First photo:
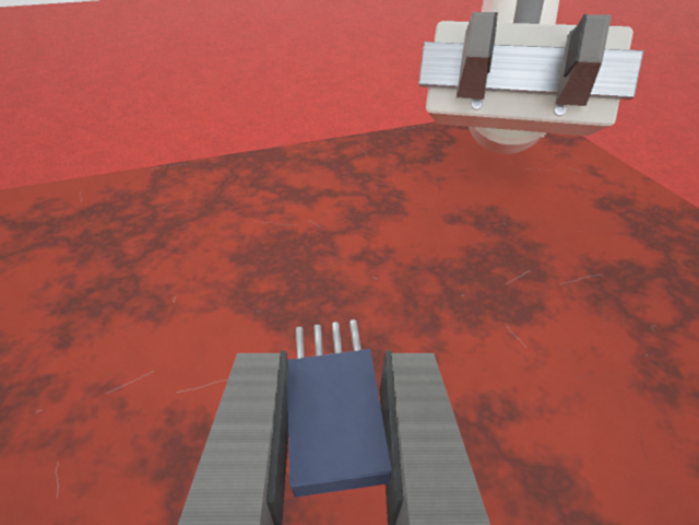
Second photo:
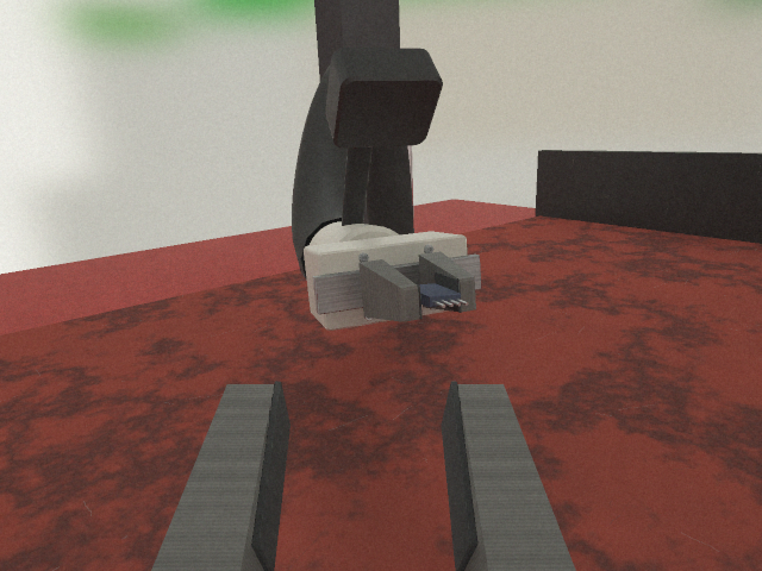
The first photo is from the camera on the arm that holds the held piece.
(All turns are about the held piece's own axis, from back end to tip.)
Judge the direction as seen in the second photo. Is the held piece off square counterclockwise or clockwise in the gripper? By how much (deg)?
5° clockwise

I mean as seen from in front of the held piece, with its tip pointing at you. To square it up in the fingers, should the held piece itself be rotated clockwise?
no

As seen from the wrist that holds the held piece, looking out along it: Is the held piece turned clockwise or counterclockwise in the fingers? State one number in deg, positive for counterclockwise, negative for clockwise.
5
